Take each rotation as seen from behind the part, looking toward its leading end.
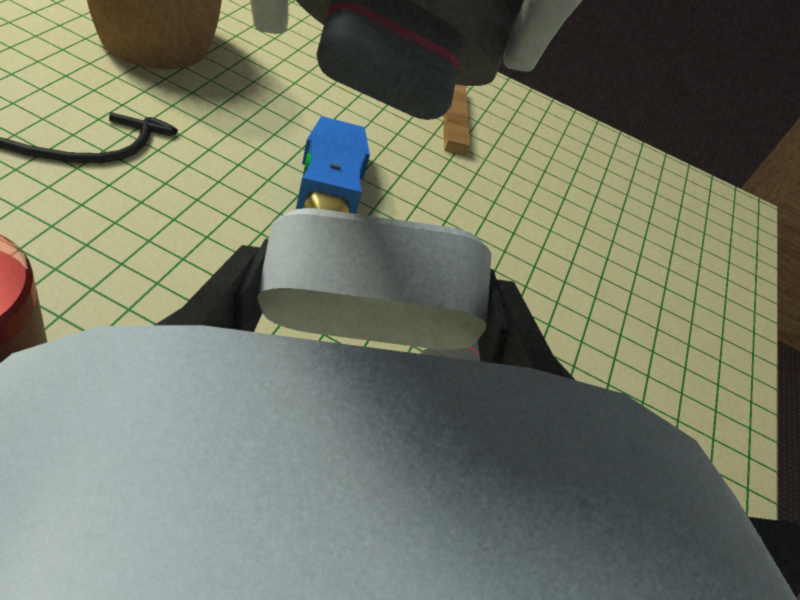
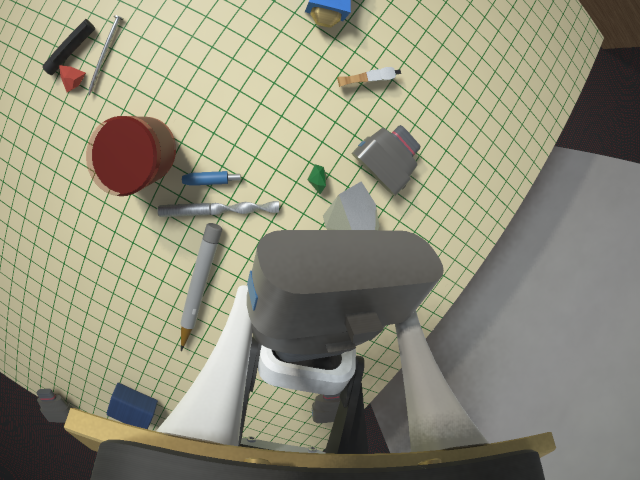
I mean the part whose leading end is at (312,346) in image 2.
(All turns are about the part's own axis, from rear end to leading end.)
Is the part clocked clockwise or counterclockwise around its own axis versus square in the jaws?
counterclockwise
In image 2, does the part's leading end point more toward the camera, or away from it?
away
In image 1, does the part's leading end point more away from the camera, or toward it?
toward
